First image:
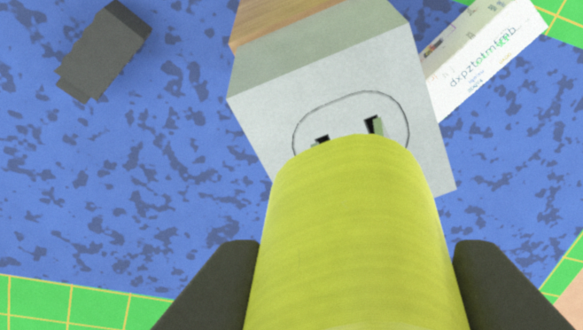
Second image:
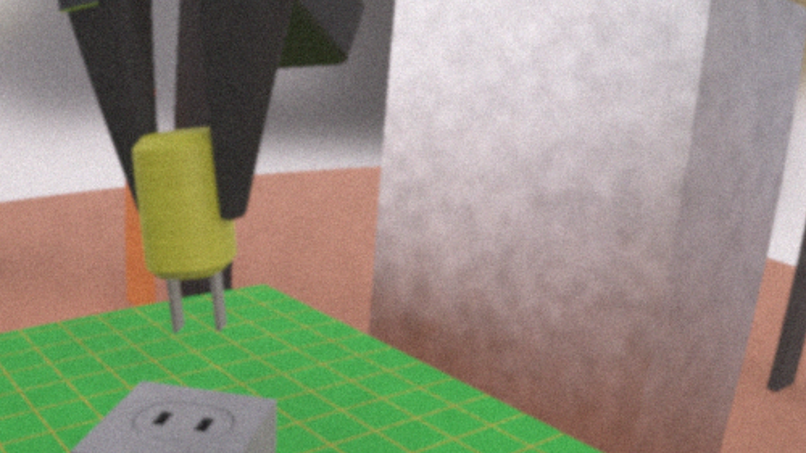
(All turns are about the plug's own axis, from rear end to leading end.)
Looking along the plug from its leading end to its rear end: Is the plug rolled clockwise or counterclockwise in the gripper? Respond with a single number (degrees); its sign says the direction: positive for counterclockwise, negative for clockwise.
-24

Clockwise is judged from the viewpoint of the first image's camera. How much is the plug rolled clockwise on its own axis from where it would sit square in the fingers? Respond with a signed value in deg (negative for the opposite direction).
-24

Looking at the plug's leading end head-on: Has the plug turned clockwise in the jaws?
Yes
